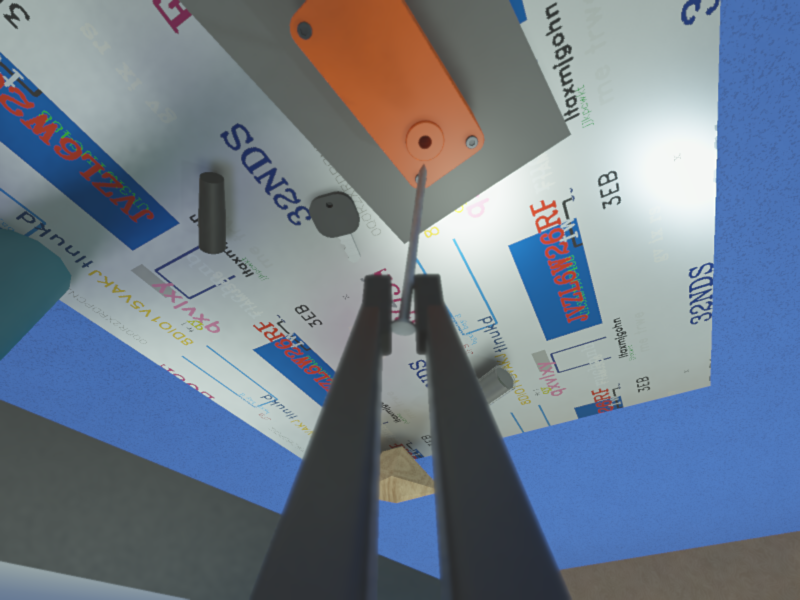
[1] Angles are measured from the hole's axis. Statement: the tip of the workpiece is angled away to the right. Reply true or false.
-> true
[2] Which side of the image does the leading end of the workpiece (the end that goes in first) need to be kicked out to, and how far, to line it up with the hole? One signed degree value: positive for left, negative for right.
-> 9°
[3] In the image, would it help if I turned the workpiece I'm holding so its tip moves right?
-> No
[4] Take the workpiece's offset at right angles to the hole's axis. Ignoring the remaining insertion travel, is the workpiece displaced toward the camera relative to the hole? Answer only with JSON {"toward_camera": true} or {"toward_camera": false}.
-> {"toward_camera": true}
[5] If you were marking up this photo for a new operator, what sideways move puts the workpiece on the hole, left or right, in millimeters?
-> Right, 1.6 mm
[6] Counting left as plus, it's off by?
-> 1.6 mm
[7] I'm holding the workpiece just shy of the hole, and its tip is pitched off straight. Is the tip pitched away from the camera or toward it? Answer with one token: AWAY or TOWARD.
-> TOWARD
